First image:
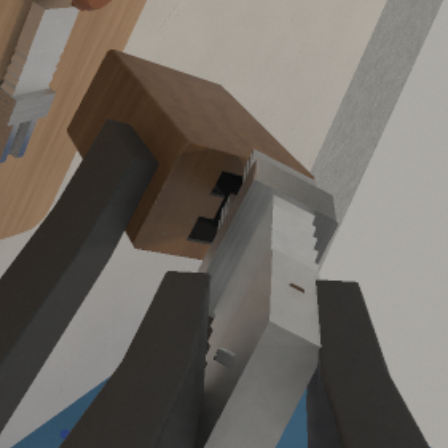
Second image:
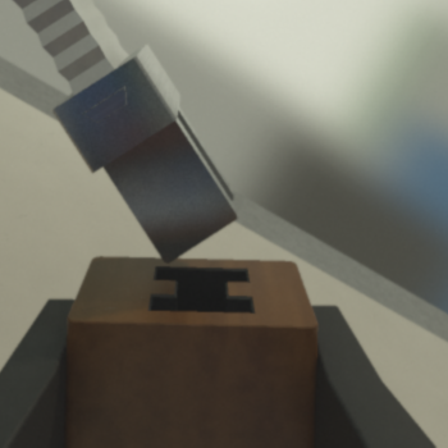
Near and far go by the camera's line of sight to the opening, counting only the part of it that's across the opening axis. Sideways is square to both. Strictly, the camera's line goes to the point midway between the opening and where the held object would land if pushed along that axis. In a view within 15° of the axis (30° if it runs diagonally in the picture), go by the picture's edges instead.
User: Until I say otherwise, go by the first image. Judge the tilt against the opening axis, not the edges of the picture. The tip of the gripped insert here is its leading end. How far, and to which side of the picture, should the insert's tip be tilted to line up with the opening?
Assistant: 15° to the left
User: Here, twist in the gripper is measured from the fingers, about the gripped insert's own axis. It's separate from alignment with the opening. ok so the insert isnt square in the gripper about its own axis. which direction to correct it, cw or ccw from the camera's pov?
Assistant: ccw
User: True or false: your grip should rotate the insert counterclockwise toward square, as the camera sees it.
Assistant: True
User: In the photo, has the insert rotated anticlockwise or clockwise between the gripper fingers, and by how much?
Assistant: It has rotated 24° clockwise between the fingers.
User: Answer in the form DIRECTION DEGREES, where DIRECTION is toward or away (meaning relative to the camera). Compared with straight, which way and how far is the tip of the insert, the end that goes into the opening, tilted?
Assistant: away 31
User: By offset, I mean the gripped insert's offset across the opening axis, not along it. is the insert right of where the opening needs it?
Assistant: yes
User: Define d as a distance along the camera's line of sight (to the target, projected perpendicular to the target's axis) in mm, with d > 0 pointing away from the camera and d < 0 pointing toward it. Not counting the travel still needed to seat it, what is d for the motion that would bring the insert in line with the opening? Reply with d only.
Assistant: 4.7
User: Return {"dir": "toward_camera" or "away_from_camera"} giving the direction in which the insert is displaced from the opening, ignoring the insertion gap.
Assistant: {"dir": "toward_camera"}
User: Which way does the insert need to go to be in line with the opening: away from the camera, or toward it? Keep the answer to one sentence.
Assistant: It needs to go away from the camera.
